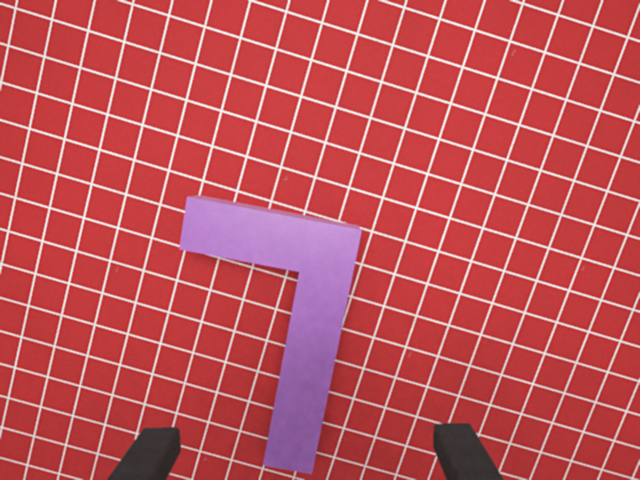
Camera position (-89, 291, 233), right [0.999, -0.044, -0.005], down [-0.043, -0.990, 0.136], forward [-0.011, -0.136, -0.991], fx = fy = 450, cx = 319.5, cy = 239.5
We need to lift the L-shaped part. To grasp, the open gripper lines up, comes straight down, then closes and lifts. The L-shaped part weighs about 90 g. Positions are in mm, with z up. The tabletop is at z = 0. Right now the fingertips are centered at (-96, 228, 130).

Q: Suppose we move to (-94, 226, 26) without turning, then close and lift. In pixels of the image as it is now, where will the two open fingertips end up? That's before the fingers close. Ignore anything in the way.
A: (253, 318) and (384, 316)

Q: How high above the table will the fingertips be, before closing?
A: 26 mm

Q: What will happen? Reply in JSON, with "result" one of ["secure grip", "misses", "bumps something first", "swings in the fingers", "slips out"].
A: {"result": "misses"}
